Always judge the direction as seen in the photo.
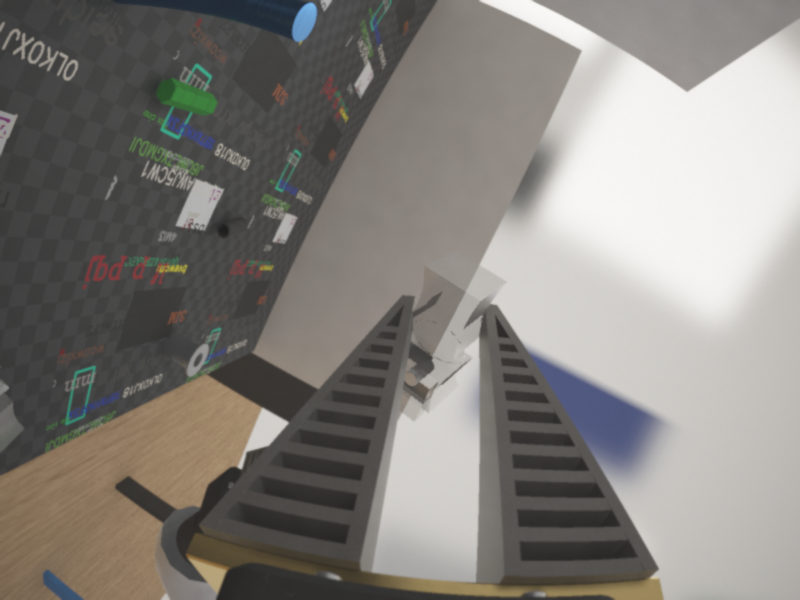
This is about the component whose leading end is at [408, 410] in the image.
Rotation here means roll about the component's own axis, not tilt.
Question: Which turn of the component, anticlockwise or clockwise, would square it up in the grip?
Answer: Anticlockwise

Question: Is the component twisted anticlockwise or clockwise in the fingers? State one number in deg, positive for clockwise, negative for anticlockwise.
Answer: +29.9
